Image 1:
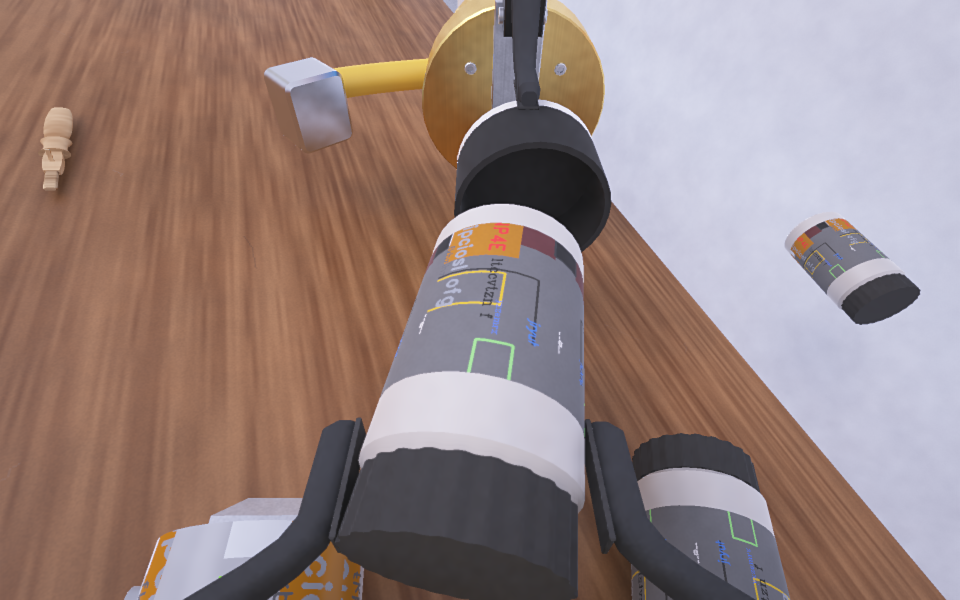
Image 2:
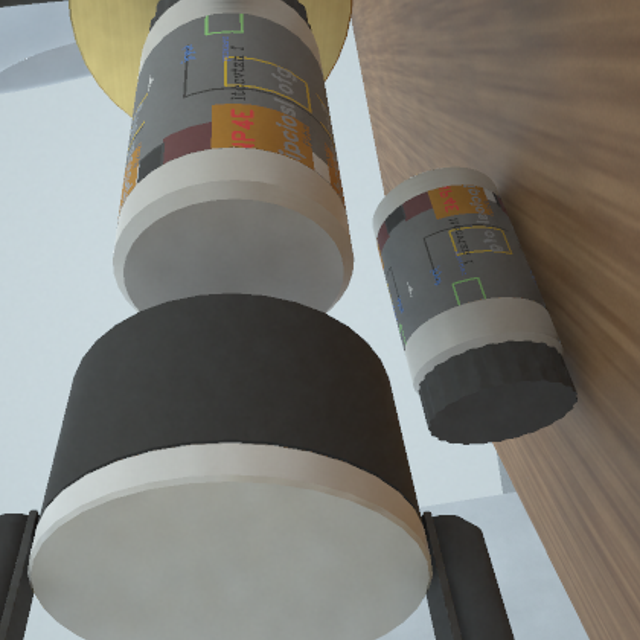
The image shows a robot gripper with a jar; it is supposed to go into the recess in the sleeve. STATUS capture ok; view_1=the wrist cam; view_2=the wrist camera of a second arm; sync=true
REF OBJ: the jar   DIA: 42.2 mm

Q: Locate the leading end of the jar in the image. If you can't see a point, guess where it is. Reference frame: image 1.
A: [507, 261]
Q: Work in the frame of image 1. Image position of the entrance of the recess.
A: [531, 214]
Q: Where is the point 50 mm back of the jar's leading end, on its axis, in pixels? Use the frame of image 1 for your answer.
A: [480, 419]
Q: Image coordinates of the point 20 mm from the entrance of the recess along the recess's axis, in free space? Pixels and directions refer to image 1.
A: [537, 255]
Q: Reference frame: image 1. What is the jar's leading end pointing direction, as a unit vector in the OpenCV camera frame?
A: [0.17, -0.70, 0.69]
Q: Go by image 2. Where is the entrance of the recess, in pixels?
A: [231, 414]
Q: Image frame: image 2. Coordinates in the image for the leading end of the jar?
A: [233, 281]
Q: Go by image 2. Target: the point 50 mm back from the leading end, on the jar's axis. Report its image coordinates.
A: [231, 112]
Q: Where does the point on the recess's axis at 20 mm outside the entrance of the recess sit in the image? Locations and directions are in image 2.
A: [232, 328]
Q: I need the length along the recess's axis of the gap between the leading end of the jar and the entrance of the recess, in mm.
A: 22.4 mm
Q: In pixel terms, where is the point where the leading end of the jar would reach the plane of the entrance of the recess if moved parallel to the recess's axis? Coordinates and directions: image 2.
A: [233, 376]
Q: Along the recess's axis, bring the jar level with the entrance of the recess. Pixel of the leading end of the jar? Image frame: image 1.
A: [504, 214]
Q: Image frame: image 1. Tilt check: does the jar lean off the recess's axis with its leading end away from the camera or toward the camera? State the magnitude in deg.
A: Away, 2°
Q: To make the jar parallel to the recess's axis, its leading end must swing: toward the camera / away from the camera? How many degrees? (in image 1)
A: Toward, 2°
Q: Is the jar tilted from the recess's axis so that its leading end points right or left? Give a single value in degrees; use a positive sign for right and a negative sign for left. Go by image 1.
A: +9
